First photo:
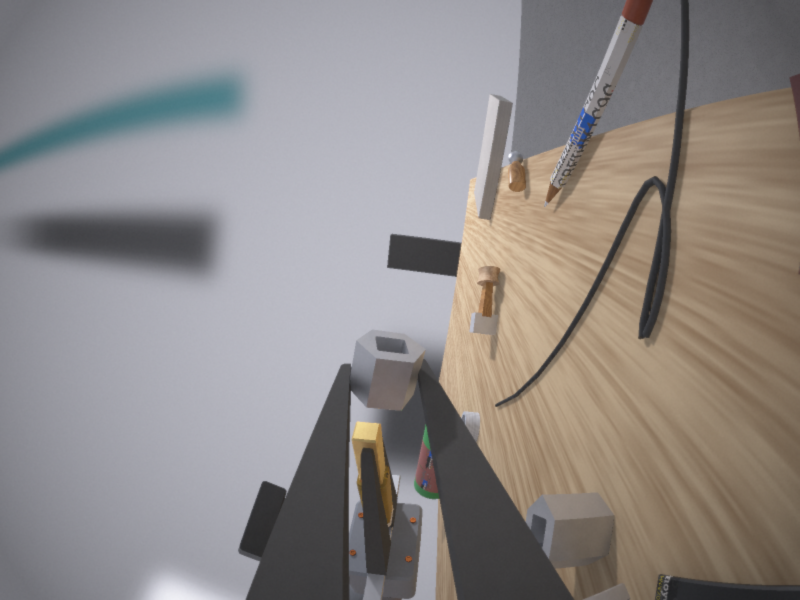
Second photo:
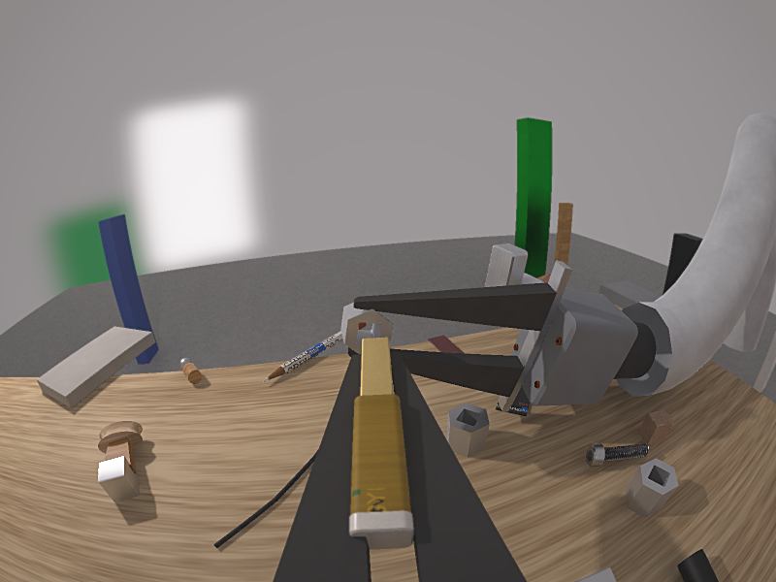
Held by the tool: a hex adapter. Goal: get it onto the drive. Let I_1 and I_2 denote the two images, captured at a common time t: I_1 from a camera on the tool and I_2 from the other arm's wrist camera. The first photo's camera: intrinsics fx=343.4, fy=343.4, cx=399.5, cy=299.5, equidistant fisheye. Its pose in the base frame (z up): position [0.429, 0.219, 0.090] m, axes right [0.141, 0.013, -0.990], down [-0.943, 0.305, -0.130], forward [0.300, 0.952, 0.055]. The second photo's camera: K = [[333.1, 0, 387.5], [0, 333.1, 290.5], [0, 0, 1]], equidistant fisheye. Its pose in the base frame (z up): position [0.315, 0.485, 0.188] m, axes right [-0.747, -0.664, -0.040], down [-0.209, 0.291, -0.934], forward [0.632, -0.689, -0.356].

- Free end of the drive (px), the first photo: (366, 430)
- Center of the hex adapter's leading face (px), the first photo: (381, 391)
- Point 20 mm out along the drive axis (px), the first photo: (362, 402)
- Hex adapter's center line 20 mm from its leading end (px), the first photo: (389, 353)
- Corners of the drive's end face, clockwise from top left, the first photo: (357, 421), (379, 423), (375, 440), (353, 438)
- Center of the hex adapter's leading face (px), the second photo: (368, 334)
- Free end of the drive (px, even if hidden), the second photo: (376, 347)
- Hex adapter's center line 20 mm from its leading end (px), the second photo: (363, 322)
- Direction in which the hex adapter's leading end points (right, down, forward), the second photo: [0.21, 0.24, -0.95]
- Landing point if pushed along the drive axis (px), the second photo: (368, 360)
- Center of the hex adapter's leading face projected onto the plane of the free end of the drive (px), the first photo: (384, 426)
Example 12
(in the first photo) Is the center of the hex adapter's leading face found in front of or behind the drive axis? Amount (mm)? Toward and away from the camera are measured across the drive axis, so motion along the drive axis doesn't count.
Behind, 2.0 mm
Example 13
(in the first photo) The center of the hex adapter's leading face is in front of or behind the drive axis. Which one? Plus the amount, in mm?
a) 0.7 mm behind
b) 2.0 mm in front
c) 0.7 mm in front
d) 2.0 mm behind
d
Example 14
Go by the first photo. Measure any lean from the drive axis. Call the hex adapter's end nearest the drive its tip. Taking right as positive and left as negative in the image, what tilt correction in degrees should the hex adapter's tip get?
14°
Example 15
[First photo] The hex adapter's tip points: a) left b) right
a
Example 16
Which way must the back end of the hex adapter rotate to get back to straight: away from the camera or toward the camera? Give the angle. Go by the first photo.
Toward the camera, 7°
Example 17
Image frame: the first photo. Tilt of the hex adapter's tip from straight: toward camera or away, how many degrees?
Toward, 7°
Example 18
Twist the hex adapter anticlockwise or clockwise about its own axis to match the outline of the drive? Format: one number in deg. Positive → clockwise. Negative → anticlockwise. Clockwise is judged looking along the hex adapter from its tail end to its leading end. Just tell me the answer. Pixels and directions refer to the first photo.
13
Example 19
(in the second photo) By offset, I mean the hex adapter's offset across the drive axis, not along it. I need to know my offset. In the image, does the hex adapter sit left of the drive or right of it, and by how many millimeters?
Left of it, 3.6 mm
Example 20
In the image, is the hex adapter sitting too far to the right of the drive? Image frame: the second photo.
No
